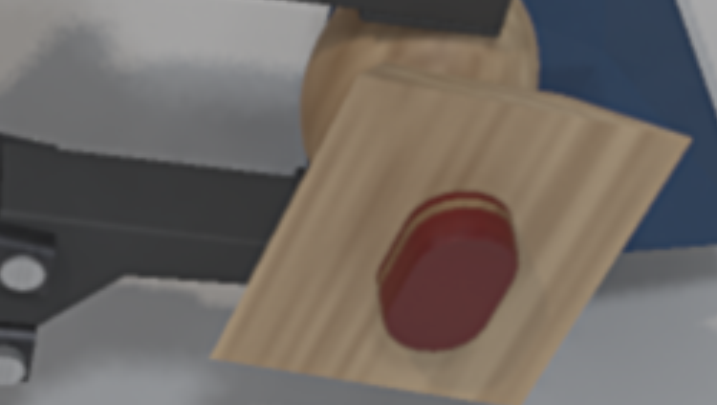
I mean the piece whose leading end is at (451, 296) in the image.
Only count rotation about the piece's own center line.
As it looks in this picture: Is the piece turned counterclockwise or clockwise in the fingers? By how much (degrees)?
clockwise, 9°
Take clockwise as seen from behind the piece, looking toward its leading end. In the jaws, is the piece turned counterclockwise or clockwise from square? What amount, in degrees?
counterclockwise, 9°
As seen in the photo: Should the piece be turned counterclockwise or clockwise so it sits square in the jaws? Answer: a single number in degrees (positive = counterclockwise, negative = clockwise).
9
